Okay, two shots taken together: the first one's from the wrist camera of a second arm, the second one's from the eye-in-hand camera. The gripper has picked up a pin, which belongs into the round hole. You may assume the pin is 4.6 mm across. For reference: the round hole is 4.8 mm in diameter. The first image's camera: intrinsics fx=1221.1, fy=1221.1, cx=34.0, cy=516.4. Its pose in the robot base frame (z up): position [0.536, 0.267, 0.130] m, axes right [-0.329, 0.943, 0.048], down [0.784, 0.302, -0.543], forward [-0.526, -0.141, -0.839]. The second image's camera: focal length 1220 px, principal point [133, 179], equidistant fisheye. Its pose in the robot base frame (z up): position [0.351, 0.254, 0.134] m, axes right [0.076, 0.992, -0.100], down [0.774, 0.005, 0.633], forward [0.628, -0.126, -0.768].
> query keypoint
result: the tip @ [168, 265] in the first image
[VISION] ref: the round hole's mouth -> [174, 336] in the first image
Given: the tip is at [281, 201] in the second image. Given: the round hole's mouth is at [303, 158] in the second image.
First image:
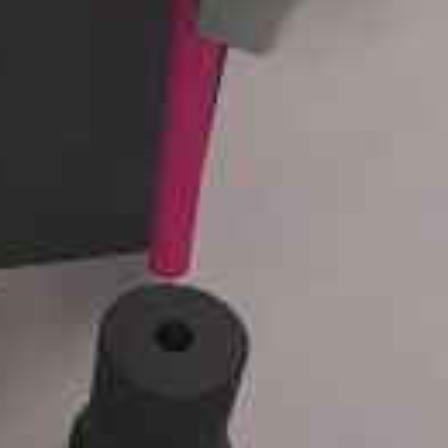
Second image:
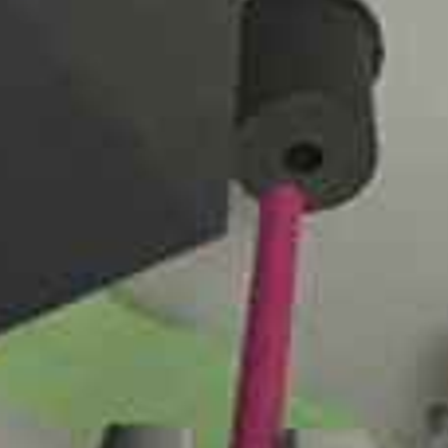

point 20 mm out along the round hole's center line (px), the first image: [202, 206]
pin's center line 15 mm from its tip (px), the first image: [182, 155]
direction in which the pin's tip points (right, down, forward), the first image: [0.00, 0.57, 0.82]
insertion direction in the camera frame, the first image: [-0.05, 0.54, 0.84]
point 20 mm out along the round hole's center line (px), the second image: [304, 278]
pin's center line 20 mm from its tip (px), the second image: [267, 332]
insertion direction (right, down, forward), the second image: [0.10, -0.63, 0.77]
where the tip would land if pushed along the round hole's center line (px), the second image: [282, 149]
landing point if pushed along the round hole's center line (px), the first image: [157, 322]
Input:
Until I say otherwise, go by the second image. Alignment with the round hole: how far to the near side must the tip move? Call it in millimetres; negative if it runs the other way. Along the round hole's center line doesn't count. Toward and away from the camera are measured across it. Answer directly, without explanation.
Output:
-1.4
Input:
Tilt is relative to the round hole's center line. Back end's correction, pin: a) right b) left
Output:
a
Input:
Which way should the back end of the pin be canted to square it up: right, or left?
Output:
It should be canted right.
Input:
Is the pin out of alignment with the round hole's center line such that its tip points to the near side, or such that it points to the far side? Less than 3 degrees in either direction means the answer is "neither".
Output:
neither
